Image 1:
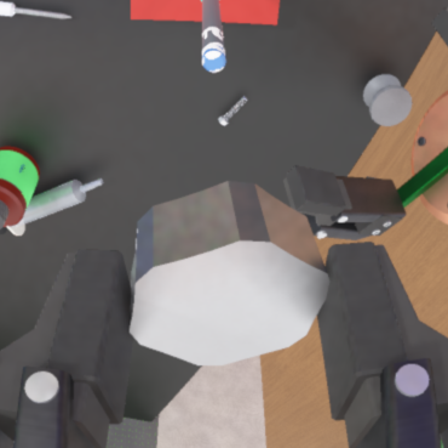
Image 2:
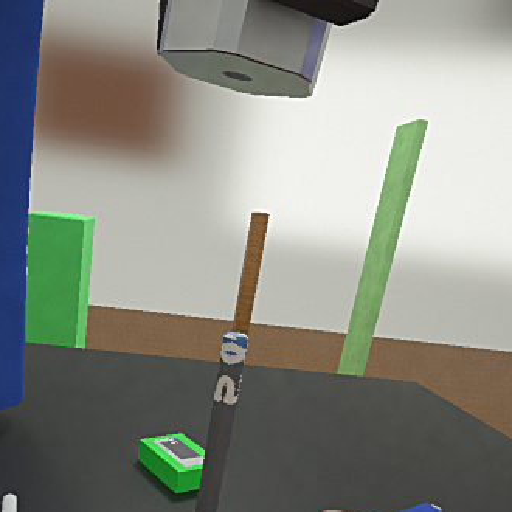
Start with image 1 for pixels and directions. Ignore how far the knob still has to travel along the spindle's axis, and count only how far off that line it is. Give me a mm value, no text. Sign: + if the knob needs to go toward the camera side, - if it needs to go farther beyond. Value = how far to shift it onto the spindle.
11
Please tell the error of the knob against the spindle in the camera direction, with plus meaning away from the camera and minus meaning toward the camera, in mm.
+11 mm
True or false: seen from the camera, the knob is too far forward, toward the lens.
False
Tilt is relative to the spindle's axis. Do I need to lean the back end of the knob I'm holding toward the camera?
No.
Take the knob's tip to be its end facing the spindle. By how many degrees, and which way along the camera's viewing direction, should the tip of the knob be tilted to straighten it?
3° toward the camera
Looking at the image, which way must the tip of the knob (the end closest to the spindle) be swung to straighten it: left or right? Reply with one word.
right
